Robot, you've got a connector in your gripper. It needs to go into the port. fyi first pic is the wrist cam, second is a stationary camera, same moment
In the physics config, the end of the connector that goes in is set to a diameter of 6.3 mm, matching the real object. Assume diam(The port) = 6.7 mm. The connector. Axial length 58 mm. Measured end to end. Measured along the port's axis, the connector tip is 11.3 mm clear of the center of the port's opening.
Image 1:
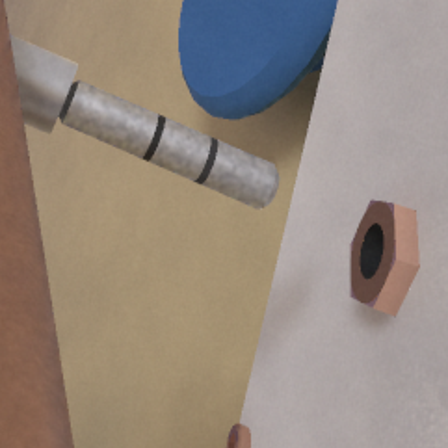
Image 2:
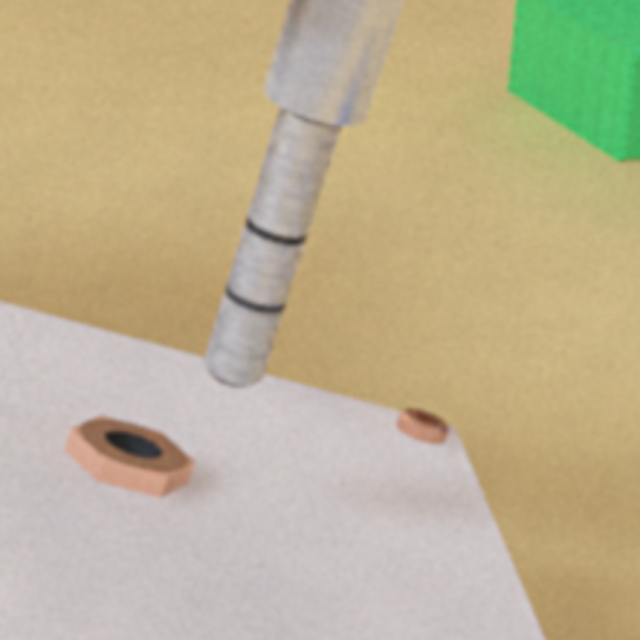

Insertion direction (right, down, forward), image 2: [-0.29, 0.83, 0.48]
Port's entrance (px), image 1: [371, 251]
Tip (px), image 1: [271, 189]
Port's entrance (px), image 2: [133, 444]
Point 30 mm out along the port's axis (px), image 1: [134, 169]
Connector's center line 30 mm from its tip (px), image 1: [64, 99]

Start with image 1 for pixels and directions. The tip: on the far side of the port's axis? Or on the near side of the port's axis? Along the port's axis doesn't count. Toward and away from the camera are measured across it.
Far side

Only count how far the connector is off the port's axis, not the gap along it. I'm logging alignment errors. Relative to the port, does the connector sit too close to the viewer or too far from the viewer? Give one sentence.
It sits too far from the viewer.
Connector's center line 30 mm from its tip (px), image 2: [314, 103]
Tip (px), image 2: [230, 377]
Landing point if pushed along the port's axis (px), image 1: [356, 218]

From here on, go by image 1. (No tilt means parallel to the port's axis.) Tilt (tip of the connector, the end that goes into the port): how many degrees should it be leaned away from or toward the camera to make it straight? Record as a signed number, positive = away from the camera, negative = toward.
-2.6°

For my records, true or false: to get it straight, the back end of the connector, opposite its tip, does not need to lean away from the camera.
False

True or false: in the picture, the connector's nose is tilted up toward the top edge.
False
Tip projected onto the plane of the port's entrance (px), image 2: [197, 474]
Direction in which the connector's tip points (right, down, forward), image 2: [-0.25, 0.79, 0.56]
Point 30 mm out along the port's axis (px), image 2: [220, 178]

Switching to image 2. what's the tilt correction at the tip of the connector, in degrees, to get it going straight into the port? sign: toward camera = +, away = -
+4.9°

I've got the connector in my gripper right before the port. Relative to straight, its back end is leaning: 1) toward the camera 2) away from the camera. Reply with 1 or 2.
1

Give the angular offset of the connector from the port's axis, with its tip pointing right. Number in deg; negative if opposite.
1.9

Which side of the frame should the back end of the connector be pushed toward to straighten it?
Right
